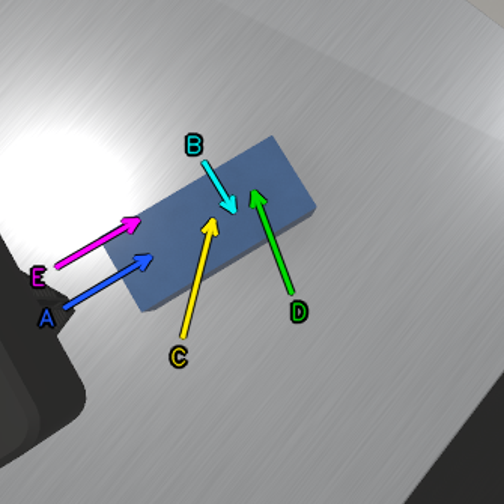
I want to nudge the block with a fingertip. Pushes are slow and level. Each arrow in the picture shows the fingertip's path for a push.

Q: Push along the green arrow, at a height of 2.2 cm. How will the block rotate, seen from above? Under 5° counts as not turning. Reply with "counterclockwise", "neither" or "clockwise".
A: counterclockwise
